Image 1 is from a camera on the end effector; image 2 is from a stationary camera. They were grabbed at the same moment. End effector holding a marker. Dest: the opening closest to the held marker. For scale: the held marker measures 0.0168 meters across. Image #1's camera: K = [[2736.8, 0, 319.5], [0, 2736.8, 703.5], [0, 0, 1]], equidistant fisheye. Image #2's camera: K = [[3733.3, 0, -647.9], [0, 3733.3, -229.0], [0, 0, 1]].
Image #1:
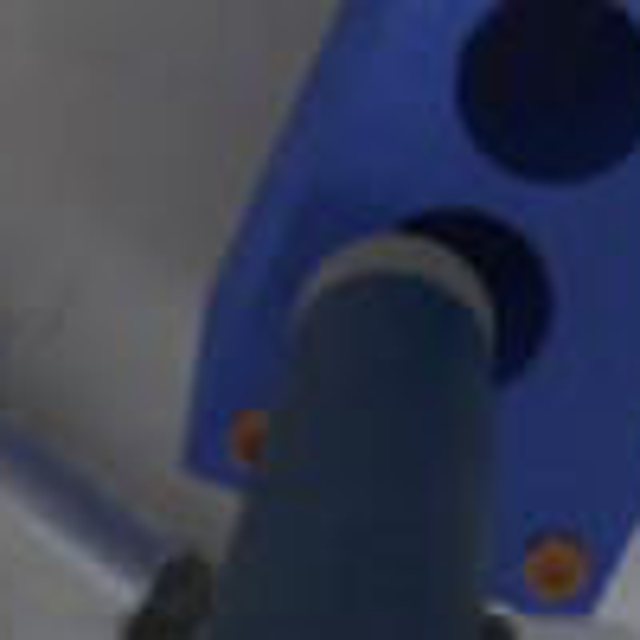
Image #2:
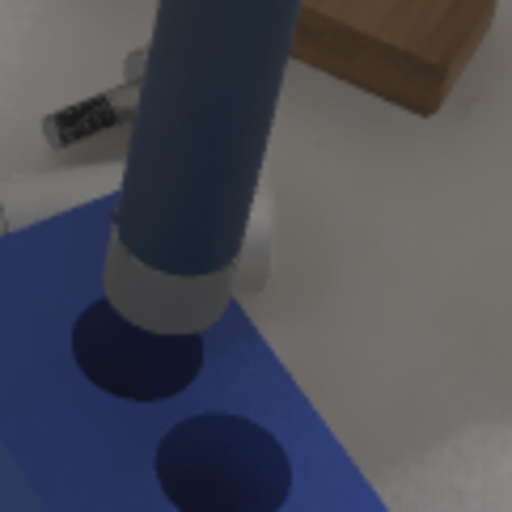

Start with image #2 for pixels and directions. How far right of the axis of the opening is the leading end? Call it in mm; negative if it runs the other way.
+2.3
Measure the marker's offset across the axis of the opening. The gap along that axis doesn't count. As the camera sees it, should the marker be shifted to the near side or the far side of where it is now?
the near side
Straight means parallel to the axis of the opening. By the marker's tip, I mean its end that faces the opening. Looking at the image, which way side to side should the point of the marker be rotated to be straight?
Right
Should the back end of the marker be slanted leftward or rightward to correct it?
It should be slanted leftward.
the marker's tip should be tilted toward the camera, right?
no
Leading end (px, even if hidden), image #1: (394, 328)
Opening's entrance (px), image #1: (452, 305)
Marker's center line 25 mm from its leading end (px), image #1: (381, 413)
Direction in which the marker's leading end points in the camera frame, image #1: [0.06, -0.39, 0.92]
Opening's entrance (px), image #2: (137, 346)
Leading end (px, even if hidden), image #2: (164, 289)
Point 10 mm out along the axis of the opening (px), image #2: (144, 303)
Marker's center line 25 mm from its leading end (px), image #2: (192, 169)
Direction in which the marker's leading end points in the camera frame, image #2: [0.01, 0.72, 0.70]
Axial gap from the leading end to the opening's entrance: 7.4 mm
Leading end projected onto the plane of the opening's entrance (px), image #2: (159, 321)
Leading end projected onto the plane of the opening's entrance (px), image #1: (392, 306)
